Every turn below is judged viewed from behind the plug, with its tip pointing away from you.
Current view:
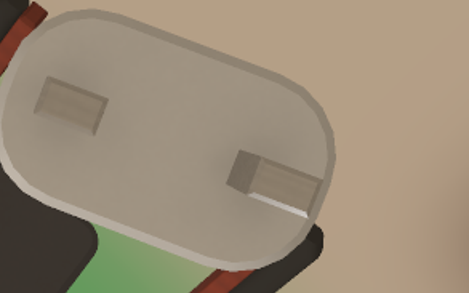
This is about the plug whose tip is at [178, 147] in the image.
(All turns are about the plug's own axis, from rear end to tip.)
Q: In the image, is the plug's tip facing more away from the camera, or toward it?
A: toward
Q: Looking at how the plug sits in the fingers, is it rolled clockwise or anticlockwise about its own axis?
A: clockwise
